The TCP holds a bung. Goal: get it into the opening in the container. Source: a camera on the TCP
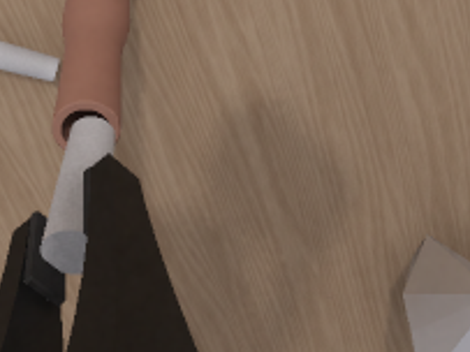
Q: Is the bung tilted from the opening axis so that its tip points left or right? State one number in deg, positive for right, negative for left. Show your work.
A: Tip at (92, 134)
30 mm back along its center line: (74, 241)
If it were straight, that would be at (85, 234)
The difference has a component of 10.2 px left
At about 5.32 px/mm, that's 10.2 / 5.32 = 1.9 mm
Its rear end leans asin(1.9 / 30) = 4° that way, so its tip points right
Answer: 4
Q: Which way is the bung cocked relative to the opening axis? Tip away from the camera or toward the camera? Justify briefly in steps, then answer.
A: Tip at (92, 134)
30 mm back along its center line: (74, 241)
If it were straight, that would be at (85, 234)
The difference has a component of 8.3 px away from the camera
At about 3.96 px/mm, that's 8.3 / 3.96 = 2.1 mm
Its rear end leans asin(2.1 / 30) = 4° that way, so its tip points toward the camera
Answer: toward
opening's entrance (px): (86, 130)
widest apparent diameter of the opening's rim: 51 px
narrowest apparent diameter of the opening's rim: 41 px
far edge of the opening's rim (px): (84, 150)
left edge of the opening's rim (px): (61, 128)
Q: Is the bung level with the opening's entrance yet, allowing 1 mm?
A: yes
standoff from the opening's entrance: 0.6 mm
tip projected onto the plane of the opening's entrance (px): (93, 132)
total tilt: 5 deg
